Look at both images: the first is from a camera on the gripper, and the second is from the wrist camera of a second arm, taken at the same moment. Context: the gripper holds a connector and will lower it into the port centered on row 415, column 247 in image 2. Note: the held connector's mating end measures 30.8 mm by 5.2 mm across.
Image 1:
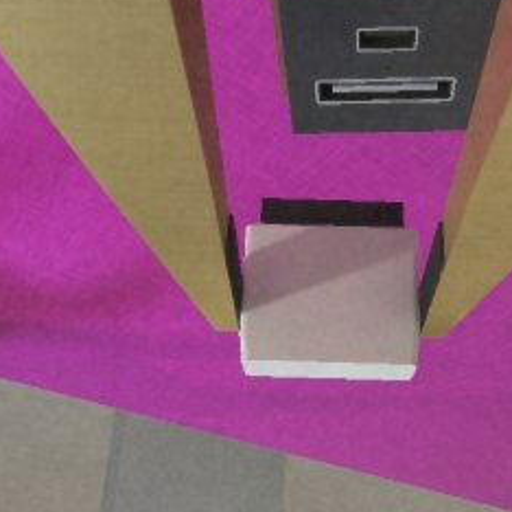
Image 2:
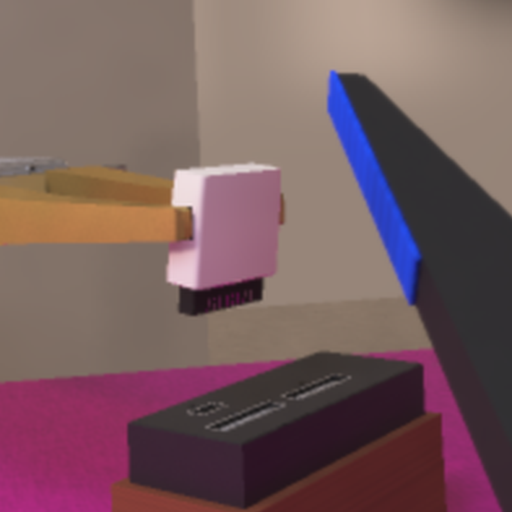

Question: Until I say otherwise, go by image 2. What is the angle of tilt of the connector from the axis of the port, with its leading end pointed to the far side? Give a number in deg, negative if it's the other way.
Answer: +4.5
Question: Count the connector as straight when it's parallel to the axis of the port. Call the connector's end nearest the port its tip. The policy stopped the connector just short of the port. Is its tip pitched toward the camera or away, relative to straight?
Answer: Its tip is pitched away from the camera.
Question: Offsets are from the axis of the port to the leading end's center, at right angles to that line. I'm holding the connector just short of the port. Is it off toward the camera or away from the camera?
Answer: It's off toward the camera.
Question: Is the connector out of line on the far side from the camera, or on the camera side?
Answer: On the camera side, 10 mm.
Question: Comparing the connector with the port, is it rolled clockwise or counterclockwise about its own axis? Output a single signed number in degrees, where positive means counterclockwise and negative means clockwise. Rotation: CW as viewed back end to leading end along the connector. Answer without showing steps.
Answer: -4.2
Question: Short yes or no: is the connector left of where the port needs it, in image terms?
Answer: Yes
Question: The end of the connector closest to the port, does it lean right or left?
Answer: It leans left.
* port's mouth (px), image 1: (384, 90)
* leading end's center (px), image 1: (332, 205)
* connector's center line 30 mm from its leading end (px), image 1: (329, 334)
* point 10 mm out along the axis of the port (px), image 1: (385, 123)
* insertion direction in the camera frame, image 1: [0.03, -0.92, 0.39]
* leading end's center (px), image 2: (221, 306)
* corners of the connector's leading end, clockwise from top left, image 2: (177, 312), (248, 296), (262, 300), (192, 317)
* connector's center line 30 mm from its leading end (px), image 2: (228, 197)
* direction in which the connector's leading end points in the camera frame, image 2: [-0.06, 1.00, 0.02]
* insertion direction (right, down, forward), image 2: [0.04, 1.00, -0.07]
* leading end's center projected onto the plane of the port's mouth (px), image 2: (226, 426)
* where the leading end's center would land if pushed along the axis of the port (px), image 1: (335, 95)
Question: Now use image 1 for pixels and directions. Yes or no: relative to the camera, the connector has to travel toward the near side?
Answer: Yes
